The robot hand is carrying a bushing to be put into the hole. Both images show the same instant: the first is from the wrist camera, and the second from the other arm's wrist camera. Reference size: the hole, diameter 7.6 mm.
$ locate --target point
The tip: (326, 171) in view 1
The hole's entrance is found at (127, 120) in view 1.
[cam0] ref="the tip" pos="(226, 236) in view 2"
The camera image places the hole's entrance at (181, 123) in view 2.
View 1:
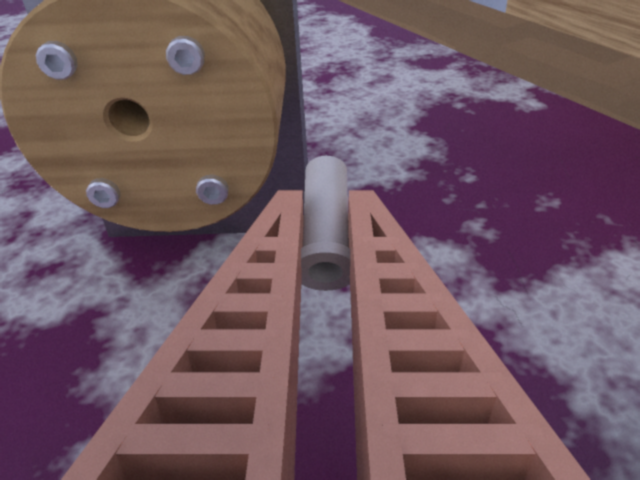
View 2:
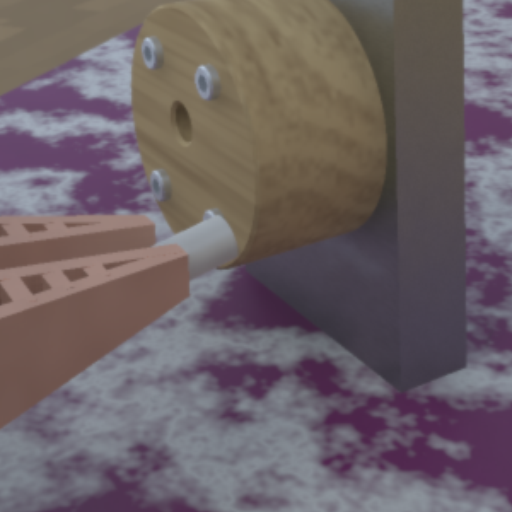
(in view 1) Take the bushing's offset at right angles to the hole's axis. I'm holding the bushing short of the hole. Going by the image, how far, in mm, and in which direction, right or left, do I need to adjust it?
36.1 mm, left
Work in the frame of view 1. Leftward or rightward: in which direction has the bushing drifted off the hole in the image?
Rightward
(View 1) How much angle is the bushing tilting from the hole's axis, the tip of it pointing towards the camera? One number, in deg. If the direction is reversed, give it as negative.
10
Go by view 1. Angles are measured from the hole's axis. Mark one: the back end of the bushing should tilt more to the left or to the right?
left
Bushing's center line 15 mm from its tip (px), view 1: (325, 237)
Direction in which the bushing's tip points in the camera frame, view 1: [0.01, -0.77, 0.63]
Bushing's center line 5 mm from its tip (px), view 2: (199, 249)
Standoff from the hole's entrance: 11.6 mm
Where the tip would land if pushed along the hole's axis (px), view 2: (286, 218)
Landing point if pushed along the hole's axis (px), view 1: (326, 138)
